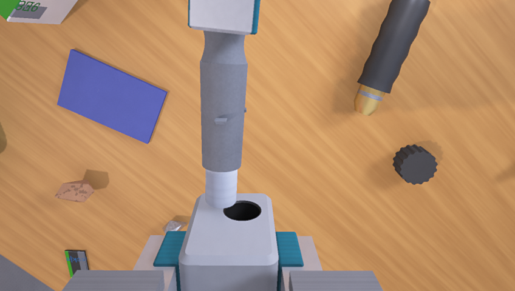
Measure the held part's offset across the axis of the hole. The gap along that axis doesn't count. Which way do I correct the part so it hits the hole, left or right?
right
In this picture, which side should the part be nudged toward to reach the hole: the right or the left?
It should be nudged toward the right.
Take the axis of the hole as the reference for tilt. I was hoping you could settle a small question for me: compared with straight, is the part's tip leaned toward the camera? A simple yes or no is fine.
Yes
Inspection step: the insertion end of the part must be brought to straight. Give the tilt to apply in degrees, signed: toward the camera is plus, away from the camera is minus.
-2°
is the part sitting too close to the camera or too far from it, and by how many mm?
too far from the camera, 1 mm
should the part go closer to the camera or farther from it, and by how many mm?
closer to the camera, 1 mm
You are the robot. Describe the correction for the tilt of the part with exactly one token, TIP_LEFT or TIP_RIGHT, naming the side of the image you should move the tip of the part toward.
TIP_RIGHT
